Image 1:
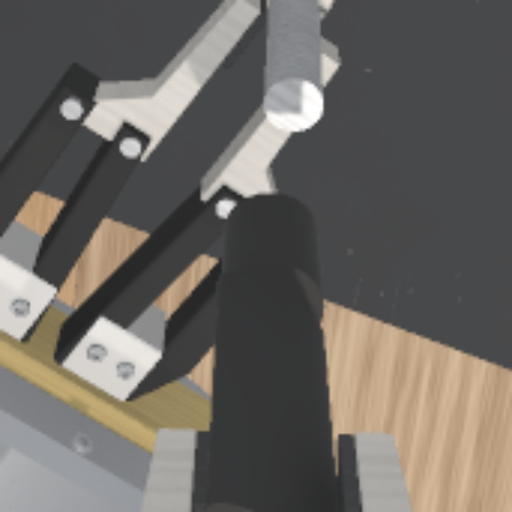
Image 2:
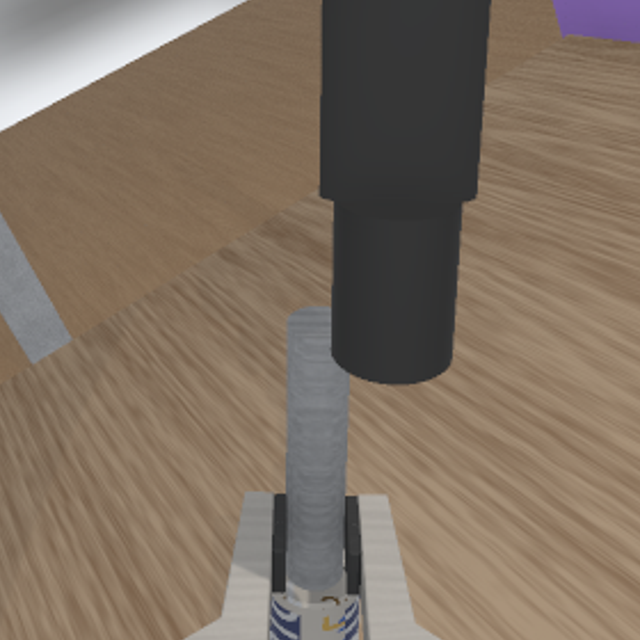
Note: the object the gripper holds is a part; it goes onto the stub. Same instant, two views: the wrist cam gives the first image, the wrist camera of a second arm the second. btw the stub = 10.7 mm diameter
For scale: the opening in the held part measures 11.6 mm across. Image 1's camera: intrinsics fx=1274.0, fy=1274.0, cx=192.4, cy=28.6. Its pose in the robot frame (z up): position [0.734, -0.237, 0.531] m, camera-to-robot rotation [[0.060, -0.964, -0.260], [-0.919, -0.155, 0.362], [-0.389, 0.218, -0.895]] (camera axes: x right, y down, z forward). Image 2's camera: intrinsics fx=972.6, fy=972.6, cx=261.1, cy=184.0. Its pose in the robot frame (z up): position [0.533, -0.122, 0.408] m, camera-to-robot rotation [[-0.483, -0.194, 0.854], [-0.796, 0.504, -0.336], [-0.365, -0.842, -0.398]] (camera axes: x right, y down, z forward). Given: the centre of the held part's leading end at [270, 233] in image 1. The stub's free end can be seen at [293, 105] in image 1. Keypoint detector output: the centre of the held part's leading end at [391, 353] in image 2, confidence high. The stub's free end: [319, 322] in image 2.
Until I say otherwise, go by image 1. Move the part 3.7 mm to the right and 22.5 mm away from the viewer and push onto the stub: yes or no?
No. That move goes the wrong way. Tilt the part's rear end 3 degrees away from the viewer, pivoting on its leading end. Shift the part 3.7 mm to the right and 22.5 mm toward the viewer. Then guide it straight on.
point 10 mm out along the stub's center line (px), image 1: [293, 131]
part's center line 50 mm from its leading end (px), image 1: [273, 409]
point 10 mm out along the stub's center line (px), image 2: [320, 269]
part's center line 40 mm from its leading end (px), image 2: [402, 81]
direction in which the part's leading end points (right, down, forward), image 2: [0.01, 0.94, 0.35]
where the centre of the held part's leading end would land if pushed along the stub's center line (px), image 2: [388, 397]
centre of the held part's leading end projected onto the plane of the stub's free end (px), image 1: [271, 211]
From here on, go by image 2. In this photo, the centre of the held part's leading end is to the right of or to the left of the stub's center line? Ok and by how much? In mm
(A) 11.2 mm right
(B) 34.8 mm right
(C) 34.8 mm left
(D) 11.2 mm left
A
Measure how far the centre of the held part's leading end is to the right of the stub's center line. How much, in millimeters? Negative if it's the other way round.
11.2
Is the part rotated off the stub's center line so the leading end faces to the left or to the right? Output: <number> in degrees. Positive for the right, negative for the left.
0
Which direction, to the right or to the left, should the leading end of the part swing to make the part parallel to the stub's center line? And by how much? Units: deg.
0 degrees
